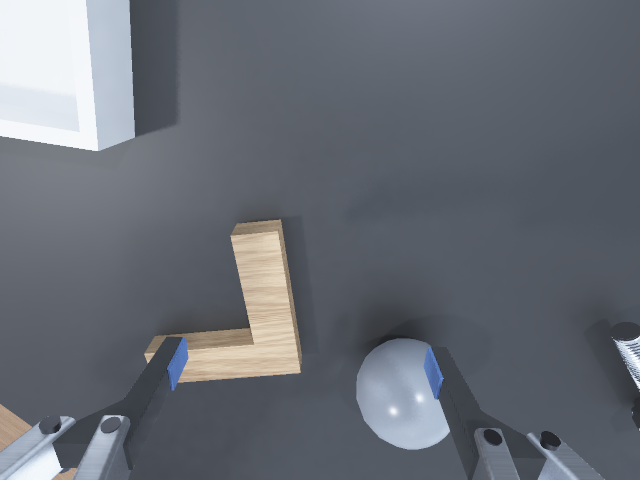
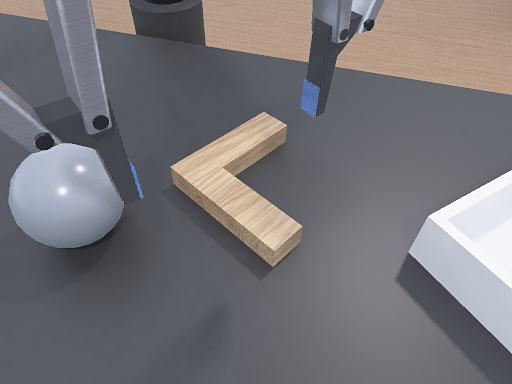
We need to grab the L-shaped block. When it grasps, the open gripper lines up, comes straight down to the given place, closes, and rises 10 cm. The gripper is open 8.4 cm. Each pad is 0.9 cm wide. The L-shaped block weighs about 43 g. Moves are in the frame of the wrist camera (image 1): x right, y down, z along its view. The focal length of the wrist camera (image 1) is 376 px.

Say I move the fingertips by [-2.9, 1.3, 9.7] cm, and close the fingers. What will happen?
It's held firmly, and lifts cleanly.
